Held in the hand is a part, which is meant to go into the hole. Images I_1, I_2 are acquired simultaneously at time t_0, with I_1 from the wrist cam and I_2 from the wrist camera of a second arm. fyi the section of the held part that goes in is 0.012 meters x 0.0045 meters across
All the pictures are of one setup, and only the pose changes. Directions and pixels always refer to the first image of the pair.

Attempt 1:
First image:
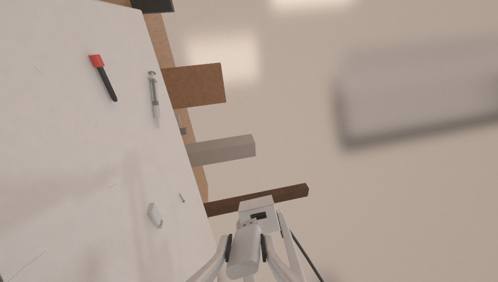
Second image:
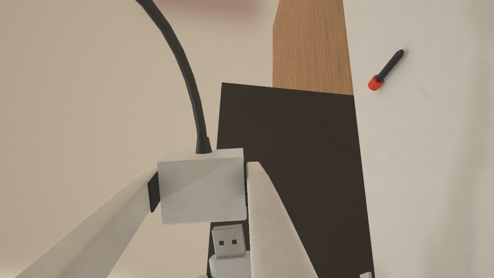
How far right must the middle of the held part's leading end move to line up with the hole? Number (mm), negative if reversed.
7.0

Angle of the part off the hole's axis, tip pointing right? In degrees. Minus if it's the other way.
4

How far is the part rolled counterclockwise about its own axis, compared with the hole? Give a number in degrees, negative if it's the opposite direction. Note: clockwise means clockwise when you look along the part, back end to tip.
9

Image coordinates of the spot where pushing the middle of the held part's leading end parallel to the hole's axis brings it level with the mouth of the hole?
[249, 217]

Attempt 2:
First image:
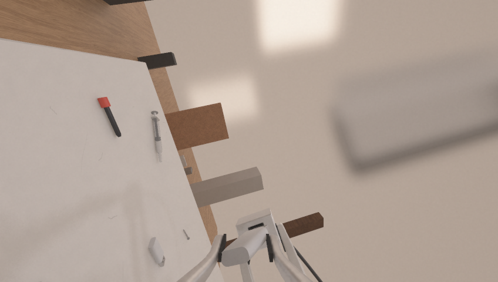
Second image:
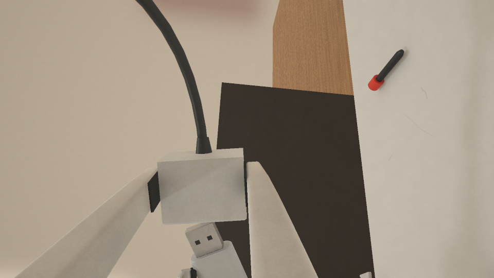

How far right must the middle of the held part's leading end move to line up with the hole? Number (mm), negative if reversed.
-4.0

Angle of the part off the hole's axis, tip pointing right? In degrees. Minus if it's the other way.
19

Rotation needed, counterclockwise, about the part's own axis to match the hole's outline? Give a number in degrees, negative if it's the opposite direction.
-1

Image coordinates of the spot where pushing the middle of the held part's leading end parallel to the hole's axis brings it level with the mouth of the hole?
[261, 226]

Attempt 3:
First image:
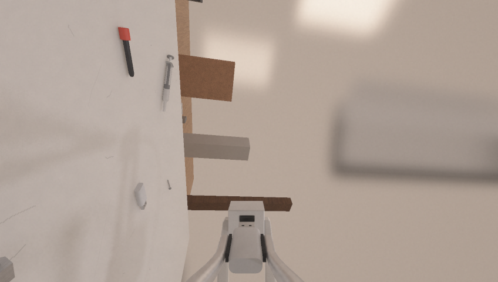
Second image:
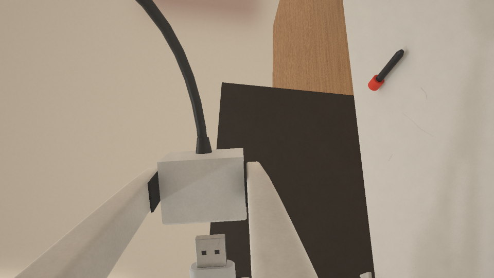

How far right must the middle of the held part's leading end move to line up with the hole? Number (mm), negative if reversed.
0.0

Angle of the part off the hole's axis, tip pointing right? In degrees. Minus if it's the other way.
0

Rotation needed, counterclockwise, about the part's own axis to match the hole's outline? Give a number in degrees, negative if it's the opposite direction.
0

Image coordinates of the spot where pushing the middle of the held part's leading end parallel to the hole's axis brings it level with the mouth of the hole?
[246, 218]

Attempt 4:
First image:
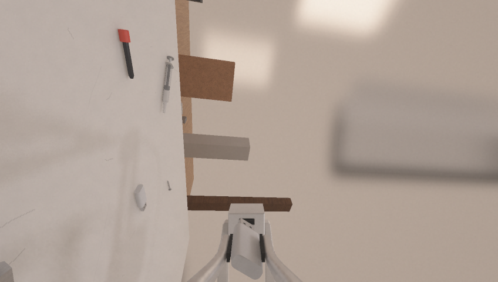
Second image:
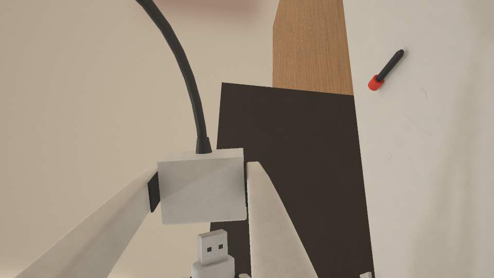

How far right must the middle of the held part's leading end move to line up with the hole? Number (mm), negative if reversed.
0.7

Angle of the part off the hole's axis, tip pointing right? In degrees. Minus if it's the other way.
-2

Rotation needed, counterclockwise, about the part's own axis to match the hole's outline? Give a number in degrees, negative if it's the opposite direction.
32

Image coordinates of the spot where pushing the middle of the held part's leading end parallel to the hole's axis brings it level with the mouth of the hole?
[246, 218]

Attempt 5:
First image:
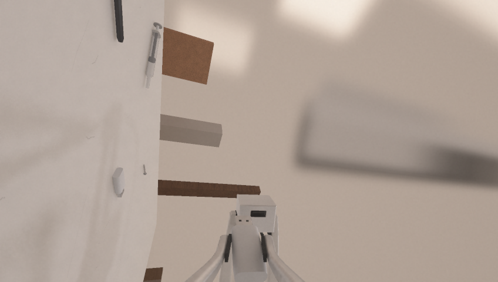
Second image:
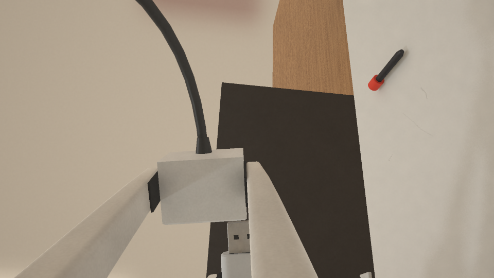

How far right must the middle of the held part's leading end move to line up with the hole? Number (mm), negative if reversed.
12.5

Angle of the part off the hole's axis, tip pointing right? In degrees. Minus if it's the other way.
5

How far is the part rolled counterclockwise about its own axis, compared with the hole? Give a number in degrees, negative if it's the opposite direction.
0

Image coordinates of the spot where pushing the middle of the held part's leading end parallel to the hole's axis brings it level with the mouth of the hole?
[241, 214]

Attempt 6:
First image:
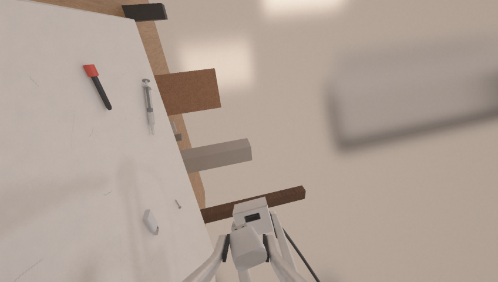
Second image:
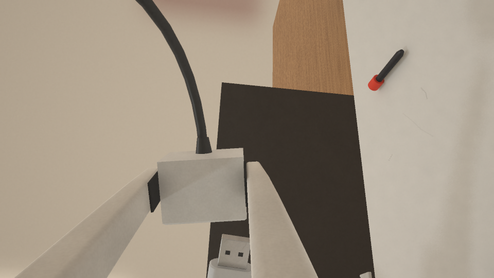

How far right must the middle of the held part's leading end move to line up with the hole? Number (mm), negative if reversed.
10.2

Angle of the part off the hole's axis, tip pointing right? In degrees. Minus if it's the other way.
-11

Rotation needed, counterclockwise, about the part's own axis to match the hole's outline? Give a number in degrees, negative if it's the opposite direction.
0

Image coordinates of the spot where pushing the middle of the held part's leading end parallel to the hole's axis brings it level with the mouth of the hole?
[240, 221]
